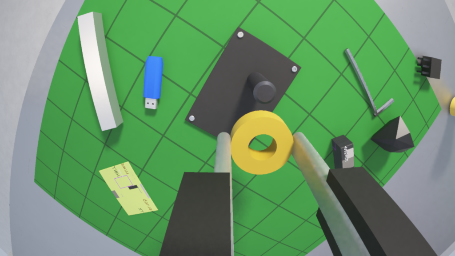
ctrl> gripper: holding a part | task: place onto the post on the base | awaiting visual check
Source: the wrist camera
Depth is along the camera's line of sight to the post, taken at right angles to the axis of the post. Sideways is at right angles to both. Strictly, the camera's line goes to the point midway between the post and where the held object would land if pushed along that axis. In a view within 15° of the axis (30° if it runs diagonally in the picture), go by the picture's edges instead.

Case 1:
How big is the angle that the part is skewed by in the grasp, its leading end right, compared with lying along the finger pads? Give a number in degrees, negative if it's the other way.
0
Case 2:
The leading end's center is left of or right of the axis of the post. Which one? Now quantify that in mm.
16.7 mm left
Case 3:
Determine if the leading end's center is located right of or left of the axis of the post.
left
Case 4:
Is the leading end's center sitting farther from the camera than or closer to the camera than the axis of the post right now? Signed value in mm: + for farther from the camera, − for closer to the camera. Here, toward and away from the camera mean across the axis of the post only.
27.0
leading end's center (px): [259, 138]
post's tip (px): [265, 93]
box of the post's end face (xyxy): [256, 84, 274, 101]
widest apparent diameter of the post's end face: 18 px
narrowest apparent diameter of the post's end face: 17 px
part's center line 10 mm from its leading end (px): [261, 144]
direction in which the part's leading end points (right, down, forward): [0.00, -0.36, 0.93]
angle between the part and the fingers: 0°
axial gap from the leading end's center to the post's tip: 2.2 mm
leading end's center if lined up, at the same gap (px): [265, 94]
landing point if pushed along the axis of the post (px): [259, 137]
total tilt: 0°
